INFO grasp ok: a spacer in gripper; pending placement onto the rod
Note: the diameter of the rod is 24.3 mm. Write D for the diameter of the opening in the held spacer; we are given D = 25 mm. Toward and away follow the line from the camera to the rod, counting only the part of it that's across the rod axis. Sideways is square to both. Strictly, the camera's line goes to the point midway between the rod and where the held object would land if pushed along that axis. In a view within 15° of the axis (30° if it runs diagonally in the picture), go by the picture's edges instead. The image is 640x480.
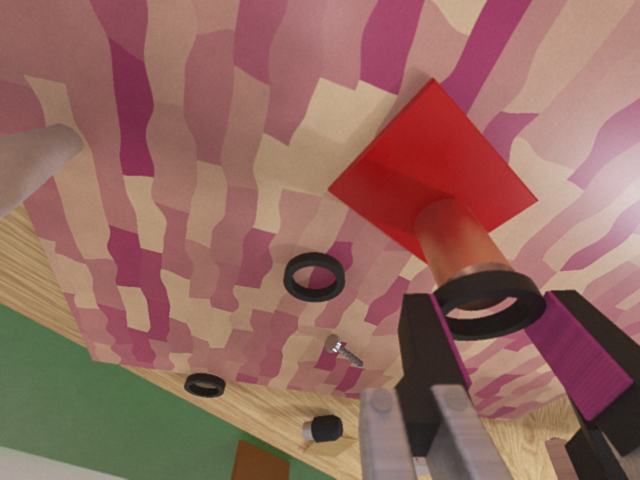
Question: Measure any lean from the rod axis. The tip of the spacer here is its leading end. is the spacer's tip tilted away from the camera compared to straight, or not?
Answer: no
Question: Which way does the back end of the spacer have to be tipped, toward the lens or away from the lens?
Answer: Toward the lens
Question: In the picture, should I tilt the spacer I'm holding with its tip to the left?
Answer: Yes
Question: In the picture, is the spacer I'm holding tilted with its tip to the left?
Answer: No
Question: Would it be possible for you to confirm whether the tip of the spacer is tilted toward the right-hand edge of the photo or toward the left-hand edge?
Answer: It is tilted toward the right-hand edge.
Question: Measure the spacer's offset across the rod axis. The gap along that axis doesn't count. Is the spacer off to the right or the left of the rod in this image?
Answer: The left
